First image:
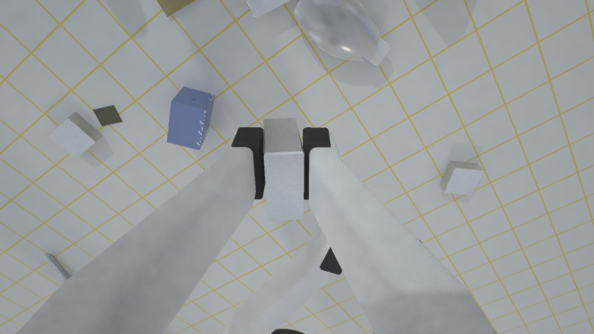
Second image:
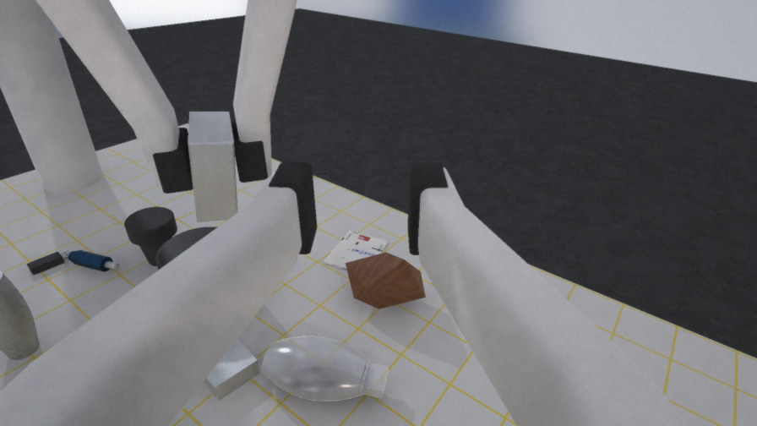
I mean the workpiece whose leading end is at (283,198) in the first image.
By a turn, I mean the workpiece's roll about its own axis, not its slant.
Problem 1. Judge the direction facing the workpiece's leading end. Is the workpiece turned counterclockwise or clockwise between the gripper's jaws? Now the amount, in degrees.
6 degrees clockwise
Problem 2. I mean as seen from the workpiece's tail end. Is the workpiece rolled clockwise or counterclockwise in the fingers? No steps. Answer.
Counterclockwise
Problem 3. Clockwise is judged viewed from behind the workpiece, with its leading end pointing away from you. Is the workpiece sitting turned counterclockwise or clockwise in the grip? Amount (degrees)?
6 degrees counterclockwise
